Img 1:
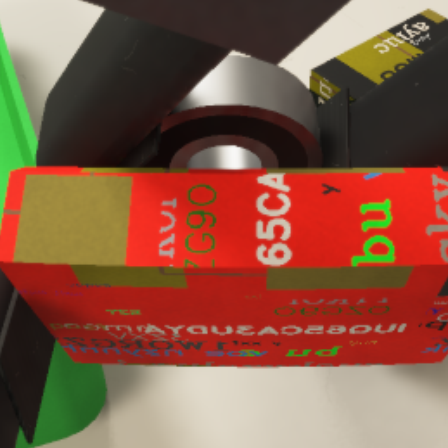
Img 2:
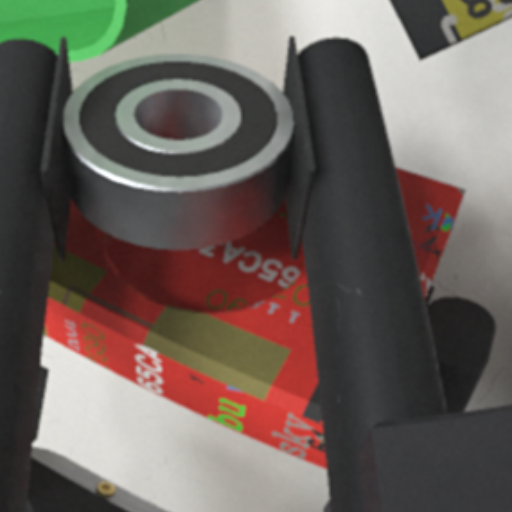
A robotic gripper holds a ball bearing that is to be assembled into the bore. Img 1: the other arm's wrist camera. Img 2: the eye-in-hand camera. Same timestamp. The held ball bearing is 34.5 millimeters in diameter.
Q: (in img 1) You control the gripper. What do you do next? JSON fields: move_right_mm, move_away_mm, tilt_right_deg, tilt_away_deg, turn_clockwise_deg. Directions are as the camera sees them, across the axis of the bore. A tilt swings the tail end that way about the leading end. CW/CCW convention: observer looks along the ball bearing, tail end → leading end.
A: {"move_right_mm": 4.8, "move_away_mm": 2.1, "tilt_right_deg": 3, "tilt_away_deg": -7, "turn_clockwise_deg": 0}
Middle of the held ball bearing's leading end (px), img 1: [224, 168]
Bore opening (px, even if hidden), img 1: [251, 234]
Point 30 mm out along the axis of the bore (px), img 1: [252, 89]
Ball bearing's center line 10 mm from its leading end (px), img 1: [222, 124]
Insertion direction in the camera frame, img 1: [0.00, 0.83, -0.56]
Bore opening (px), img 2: [209, 220]
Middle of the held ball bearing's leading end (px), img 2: [177, 171]
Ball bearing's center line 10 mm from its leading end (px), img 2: [178, 119]
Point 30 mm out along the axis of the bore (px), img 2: [215, 84]
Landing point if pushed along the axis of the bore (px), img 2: [177, 218]
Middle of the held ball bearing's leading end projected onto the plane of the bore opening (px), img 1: [222, 229]
